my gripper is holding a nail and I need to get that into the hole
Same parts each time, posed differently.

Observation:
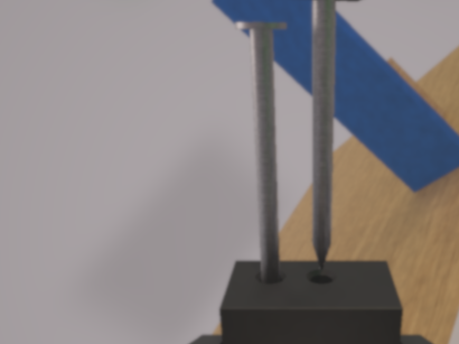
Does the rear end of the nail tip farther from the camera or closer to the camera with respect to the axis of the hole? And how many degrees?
0°
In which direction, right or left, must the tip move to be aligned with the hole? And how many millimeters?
0 mm
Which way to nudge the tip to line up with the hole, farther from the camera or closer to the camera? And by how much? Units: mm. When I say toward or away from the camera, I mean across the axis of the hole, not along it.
0 mm
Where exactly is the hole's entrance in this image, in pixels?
(321, 276)

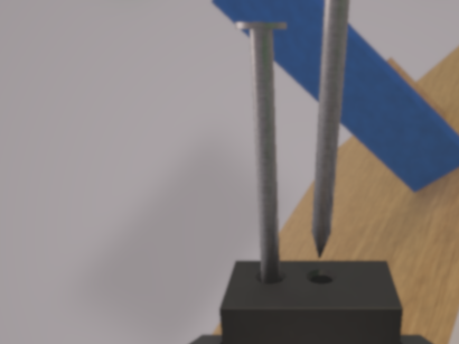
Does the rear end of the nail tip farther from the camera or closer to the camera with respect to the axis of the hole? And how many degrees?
4° closer
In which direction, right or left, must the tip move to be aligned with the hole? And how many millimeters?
0 mm
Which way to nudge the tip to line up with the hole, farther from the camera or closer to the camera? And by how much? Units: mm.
1 mm farther
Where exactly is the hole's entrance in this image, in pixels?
(321, 276)

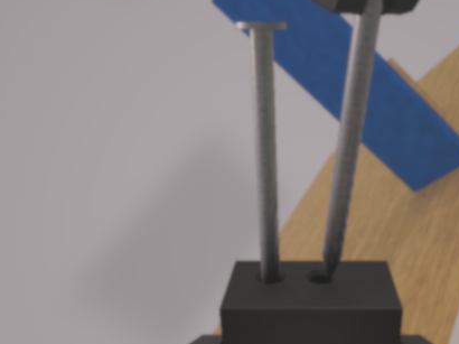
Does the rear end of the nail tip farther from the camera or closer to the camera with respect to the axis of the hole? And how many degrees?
8° closer
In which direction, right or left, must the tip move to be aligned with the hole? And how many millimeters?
2 mm left
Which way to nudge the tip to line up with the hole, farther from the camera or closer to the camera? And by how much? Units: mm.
2 mm farther
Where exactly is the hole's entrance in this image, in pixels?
(321, 276)

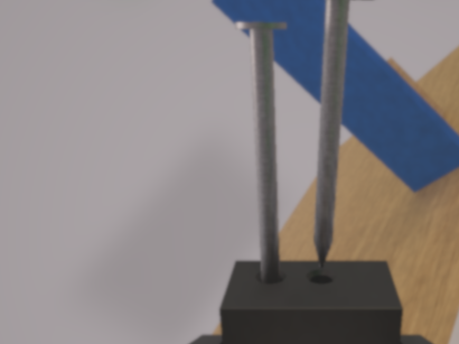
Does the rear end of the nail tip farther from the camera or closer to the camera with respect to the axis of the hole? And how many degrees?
1° farther
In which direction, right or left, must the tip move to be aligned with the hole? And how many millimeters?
0 mm
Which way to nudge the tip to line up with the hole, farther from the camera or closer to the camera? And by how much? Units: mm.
0 mm
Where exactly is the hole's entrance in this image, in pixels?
(321, 276)

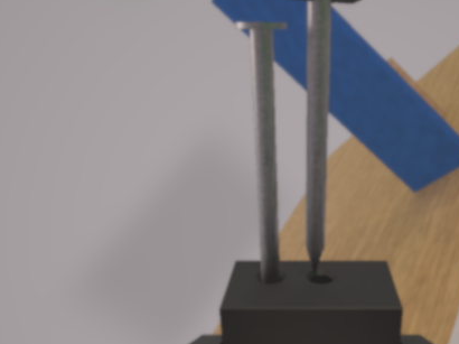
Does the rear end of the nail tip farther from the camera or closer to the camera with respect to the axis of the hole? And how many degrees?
1° farther
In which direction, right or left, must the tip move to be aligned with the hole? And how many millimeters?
1 mm right
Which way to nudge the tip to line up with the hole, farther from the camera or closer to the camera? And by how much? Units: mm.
1 mm farther
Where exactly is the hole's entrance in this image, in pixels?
(321, 276)

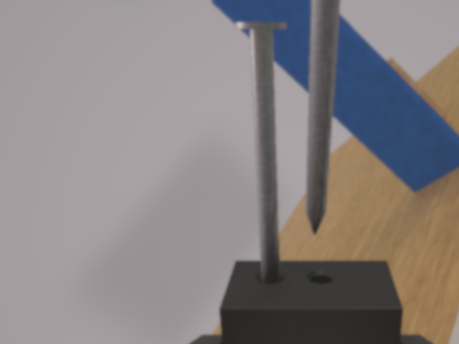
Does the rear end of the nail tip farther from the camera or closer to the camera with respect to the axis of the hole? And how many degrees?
19° closer
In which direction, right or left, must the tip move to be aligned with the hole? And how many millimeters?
2 mm right
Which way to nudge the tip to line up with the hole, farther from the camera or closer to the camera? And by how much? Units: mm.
1 mm farther
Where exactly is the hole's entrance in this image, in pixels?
(321, 276)

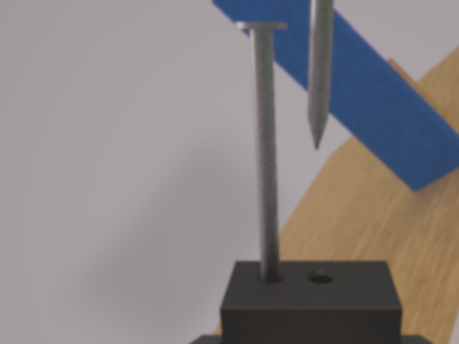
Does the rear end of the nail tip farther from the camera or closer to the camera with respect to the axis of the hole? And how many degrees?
5° farther
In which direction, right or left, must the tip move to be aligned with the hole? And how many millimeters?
1 mm right
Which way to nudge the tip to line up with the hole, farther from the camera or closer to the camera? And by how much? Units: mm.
0 mm
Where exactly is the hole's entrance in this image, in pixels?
(321, 276)

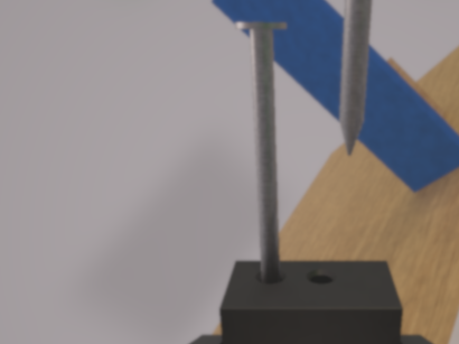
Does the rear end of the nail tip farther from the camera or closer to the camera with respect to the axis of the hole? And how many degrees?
7° closer
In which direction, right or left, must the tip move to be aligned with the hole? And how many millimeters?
5 mm left
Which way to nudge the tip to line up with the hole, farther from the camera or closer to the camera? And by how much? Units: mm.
9 mm farther
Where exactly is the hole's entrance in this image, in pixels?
(321, 276)
